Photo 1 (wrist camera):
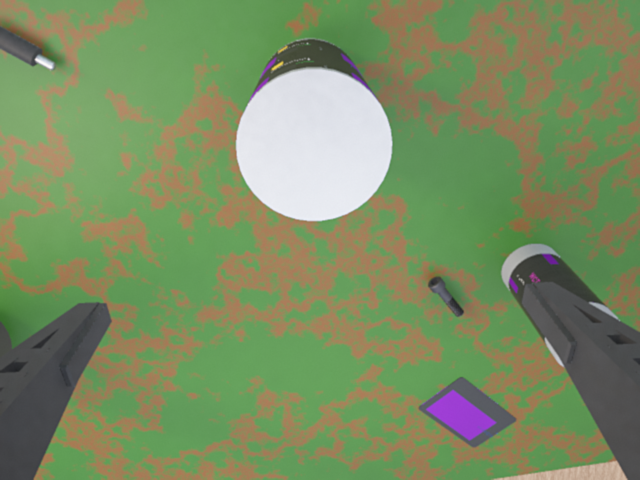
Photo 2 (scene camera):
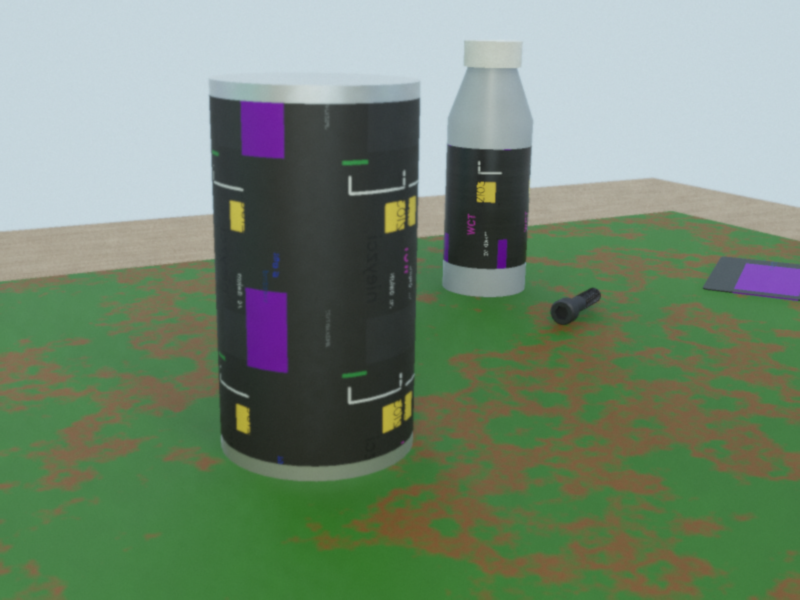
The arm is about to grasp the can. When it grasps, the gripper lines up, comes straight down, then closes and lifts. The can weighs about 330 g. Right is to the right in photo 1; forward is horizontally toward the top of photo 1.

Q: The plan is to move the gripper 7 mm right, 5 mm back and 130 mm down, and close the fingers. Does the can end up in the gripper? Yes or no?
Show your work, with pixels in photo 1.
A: Open fingertips: (233, 143) and (417, 135)
Their height above the table: 111 mm
Way in: clear.
The fingers overlap it by 11 mm from their tips.
Width at the pads: 66 mm
Once gripped, the pads press on it head-on.
Weight: about 330 g
Center of mass: (312, 115), 1 mm horizontally from the middle of where it's gripped
The pads can hold that.
Answer: Yes
